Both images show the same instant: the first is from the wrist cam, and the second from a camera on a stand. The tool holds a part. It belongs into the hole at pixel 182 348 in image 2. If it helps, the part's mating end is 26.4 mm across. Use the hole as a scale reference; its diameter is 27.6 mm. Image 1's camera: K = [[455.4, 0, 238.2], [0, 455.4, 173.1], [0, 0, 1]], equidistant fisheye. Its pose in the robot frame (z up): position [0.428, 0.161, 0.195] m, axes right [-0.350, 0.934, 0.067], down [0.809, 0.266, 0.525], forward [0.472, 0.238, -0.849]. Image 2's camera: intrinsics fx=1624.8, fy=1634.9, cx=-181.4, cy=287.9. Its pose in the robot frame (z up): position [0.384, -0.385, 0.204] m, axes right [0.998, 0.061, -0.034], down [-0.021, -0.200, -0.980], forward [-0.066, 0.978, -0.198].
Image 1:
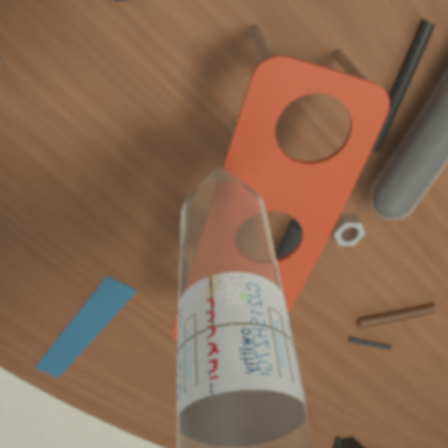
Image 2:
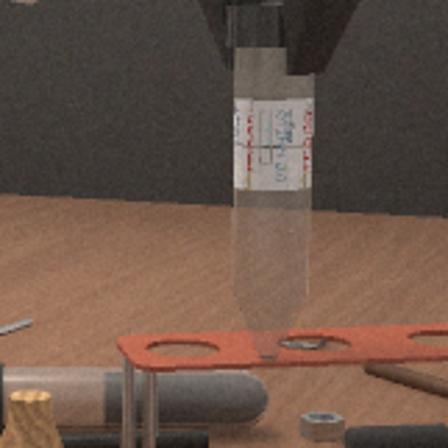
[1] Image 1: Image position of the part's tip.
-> (220, 175)
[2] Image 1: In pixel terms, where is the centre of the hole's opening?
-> (314, 129)
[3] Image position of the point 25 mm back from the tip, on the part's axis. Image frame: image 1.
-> (223, 218)
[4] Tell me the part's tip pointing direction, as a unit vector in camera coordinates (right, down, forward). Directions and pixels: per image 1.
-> [-0.08, -0.53, 0.84]
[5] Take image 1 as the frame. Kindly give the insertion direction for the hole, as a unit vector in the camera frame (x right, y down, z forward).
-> [-0.07, -0.52, 0.85]
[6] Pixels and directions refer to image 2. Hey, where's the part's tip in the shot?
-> (268, 357)
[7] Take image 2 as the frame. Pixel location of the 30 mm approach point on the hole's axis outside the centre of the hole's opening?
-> (183, 269)
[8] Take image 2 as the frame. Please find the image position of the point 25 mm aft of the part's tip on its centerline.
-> (269, 289)
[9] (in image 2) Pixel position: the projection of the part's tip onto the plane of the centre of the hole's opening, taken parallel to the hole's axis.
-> (268, 363)
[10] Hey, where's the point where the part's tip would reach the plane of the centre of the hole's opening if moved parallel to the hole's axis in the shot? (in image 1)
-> (220, 172)
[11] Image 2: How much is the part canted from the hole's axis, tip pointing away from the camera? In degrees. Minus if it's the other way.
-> -1
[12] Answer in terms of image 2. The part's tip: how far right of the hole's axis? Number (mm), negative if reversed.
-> 30.8
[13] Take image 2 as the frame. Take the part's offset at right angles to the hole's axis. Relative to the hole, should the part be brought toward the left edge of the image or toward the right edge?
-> It should be brought toward the left edge.
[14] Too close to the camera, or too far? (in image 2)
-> Too close.
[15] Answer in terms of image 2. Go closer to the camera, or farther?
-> Farther.
